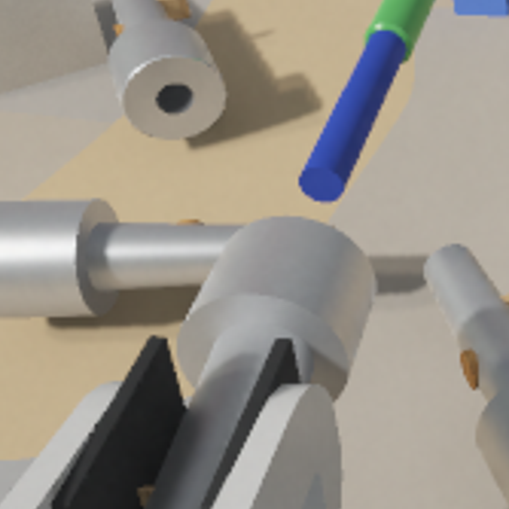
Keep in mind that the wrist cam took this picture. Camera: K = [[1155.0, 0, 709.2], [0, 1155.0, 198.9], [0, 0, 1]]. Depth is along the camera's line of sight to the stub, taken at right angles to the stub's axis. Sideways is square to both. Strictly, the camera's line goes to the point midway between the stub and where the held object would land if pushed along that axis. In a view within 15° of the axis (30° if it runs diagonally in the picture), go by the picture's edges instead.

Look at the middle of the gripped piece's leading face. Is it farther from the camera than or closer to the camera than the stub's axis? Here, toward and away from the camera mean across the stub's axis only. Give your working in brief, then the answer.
Leading end at [299, 277], stub at [321, 185]
Gap along the axis ≈ 25.2 mm
Pushed straight on, it lands at [354, 154]
Its miss has a component of 41.1 px closer to the camera
Scale that way ≈ 5.58 px/mm
Offset = 41.1 / 5.58 = 7.4 mm
=> Closer

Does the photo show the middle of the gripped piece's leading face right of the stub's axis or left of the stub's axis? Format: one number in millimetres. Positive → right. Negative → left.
+2.3

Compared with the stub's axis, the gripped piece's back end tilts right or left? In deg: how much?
1° right

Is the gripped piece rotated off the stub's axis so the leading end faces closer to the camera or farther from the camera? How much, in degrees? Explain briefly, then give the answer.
If it were straight, the gripped piece would be seen about 46° from end-on
It's seen about 40° from end-on
Its back end leans 46 - 40 = 6° closer to the camera, so its leading end points farther from the camera
=> 6° farther
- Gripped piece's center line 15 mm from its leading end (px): [263, 360]
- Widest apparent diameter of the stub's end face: 47 px
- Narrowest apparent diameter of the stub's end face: 34 px
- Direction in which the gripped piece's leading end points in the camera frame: [-0.04, -0.54, 0.84]
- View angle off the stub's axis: 41°
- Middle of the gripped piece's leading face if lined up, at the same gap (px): [261, 309]
